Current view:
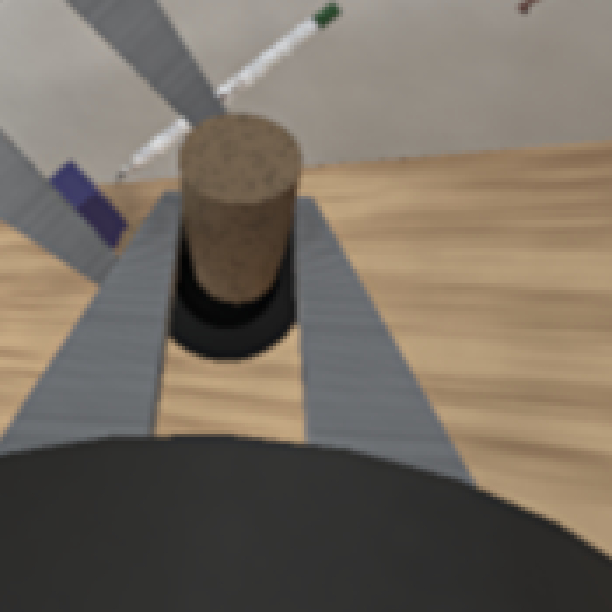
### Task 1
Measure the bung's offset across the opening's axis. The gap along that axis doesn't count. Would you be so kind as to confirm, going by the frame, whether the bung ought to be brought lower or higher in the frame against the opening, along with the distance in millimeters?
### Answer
Lower, 0.9 mm
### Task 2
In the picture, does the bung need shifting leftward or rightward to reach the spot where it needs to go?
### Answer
It needs shifting leftward.
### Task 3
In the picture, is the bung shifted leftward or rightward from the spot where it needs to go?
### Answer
It's shifted rightward.
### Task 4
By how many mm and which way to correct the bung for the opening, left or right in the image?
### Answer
1.5 mm left
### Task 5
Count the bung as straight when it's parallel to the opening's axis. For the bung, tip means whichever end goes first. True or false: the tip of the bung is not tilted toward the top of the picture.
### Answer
True
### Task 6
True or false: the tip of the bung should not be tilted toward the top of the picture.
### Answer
False
